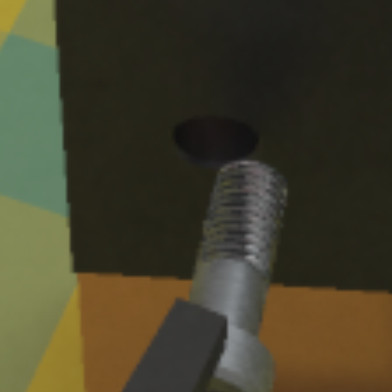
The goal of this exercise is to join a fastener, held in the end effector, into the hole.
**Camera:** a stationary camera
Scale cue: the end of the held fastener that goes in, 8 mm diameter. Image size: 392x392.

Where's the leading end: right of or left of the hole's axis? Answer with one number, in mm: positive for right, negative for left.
4.2

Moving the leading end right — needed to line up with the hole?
no

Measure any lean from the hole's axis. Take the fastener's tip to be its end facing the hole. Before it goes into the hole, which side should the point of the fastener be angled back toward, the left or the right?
It should be angled back toward the left.

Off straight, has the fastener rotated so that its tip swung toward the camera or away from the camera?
Away from the camera

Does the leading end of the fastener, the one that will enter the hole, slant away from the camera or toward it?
away
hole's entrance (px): (215, 143)
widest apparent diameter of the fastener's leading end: 72 px
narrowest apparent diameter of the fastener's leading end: 47 px
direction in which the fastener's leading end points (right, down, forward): [0.18, -0.61, 0.77]
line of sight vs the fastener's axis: 49 degrees
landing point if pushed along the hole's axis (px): (254, 144)
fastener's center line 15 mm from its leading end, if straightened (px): (243, 308)
